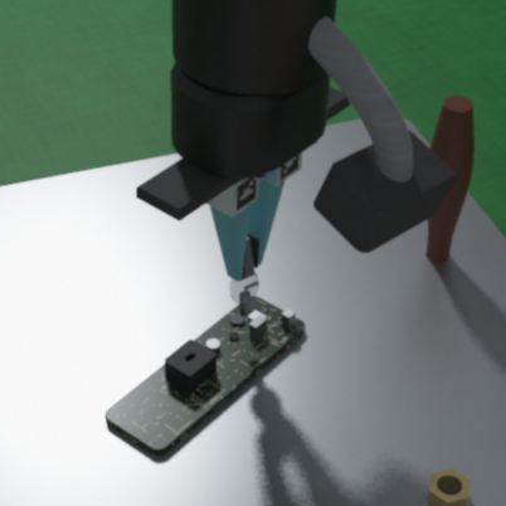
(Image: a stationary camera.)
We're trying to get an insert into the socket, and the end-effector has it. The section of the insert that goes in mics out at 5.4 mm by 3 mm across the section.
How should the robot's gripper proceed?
Swing the insert's upper end 3° to the right, pivoting on its tip. Roll it 18° anticlockwise, as seen from its upper end. Move the insert 25.1 mm to the left and 22.7 mm toward the viewer. Then slide it straight in.
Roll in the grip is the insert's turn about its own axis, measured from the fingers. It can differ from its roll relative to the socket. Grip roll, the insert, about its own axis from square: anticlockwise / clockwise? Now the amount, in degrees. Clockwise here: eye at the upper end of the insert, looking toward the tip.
Unclear from this view: somewhere between 23° clockwise and 12° anticlockwise. A closer look or another angle would help.
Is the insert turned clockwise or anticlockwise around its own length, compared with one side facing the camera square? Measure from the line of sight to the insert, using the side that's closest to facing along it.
anticlockwise
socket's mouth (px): (190, 357)
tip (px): (245, 313)
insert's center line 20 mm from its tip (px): (244, 281)
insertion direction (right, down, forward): [-0.03, 0.78, 0.62]
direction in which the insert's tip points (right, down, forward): [0.01, 0.77, 0.63]
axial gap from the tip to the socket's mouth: 4.9 mm
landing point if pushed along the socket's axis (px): (245, 321)
